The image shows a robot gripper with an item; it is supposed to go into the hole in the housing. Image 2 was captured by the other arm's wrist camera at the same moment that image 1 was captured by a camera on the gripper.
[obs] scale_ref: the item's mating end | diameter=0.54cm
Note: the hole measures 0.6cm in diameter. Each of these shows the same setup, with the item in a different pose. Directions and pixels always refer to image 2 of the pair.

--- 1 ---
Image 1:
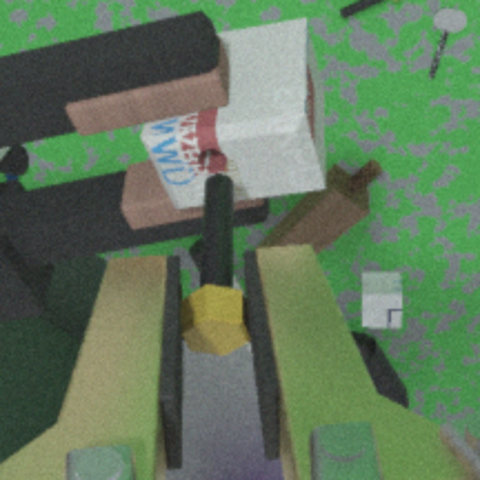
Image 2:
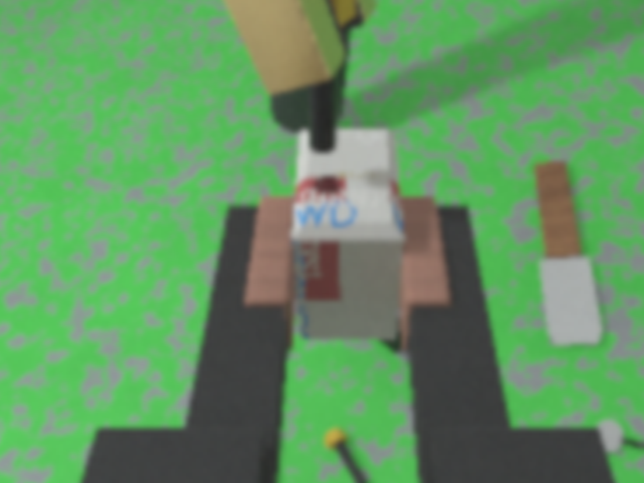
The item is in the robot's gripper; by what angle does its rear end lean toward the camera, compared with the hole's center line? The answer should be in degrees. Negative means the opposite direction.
-4
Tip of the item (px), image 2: (322, 147)
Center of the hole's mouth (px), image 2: (328, 184)

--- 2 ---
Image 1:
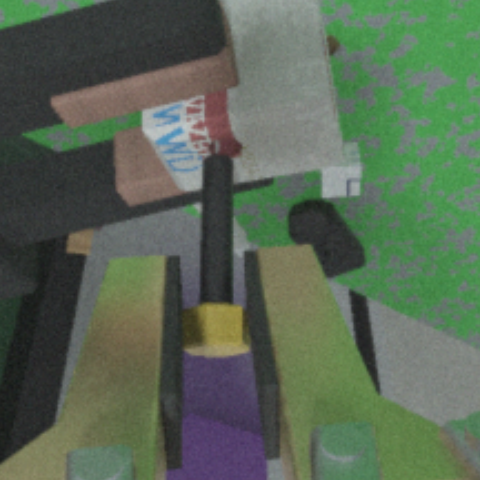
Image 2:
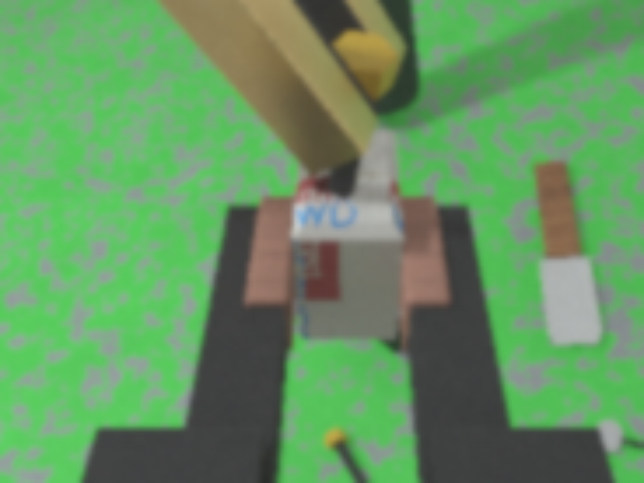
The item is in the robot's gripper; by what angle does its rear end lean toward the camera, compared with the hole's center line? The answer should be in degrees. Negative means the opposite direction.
+4
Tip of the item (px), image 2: (341, 189)
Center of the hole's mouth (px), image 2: (328, 184)

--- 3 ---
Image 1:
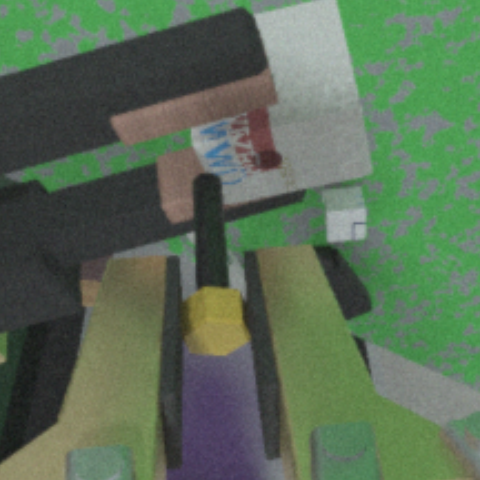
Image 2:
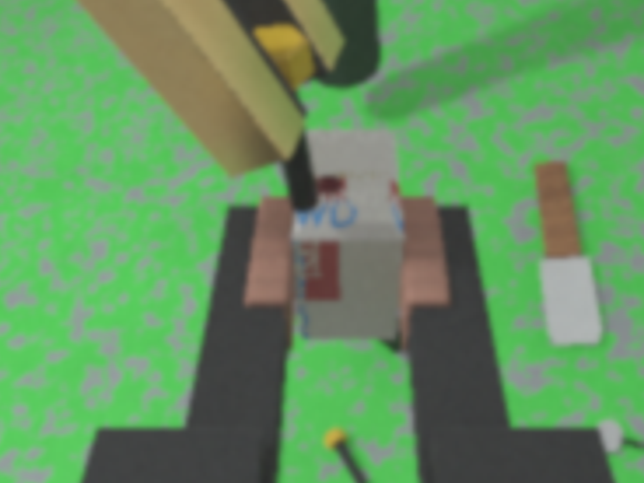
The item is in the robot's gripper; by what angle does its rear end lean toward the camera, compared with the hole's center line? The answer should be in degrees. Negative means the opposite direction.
-2
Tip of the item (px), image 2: (305, 204)
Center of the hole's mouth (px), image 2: (328, 184)

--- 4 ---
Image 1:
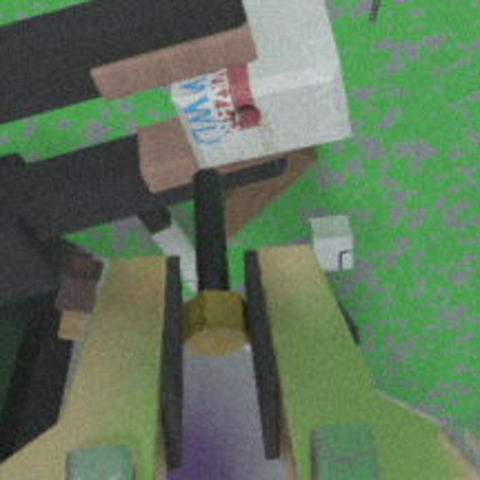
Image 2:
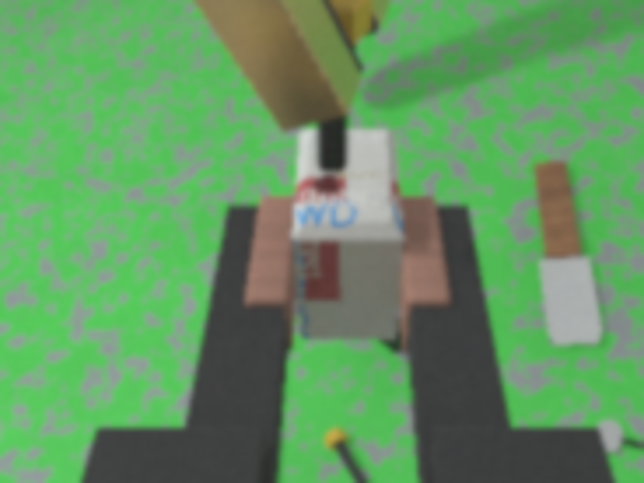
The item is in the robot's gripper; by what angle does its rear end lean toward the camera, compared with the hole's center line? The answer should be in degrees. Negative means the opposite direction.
0
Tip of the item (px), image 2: (332, 165)
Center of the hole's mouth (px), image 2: (328, 184)

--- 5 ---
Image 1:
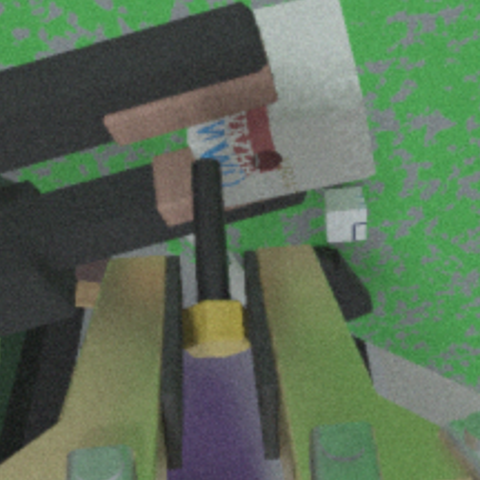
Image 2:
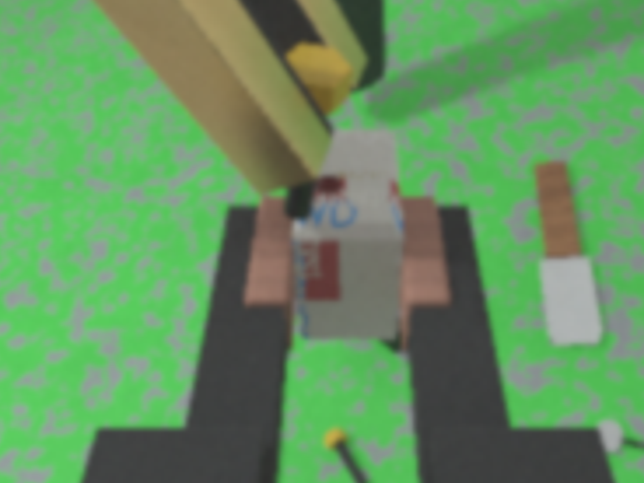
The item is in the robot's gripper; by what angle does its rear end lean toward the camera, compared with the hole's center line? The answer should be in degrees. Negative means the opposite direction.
+2
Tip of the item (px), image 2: (297, 211)
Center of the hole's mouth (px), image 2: (328, 184)
